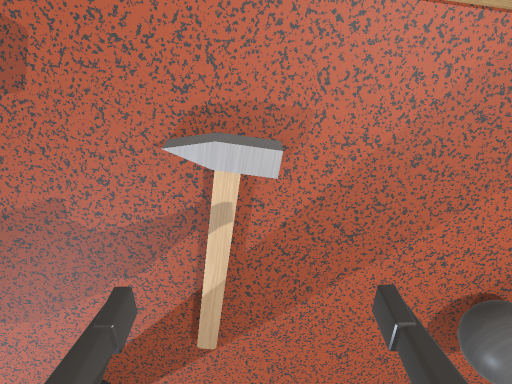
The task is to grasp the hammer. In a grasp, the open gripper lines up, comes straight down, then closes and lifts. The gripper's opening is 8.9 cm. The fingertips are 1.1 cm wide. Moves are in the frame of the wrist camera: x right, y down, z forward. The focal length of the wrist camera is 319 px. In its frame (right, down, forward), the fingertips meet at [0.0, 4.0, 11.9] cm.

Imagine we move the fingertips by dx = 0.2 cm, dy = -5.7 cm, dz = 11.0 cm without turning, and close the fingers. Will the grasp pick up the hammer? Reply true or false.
true

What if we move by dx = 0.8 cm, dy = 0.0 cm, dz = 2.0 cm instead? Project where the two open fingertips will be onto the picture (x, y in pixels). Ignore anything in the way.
[170, 284] and [375, 282]

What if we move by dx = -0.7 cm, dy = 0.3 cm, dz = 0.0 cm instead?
[115, 307] and [354, 305]

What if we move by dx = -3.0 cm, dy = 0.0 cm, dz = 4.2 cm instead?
[106, 271] and [283, 270]

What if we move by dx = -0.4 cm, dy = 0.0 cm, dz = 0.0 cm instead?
[125, 299] and [364, 297]
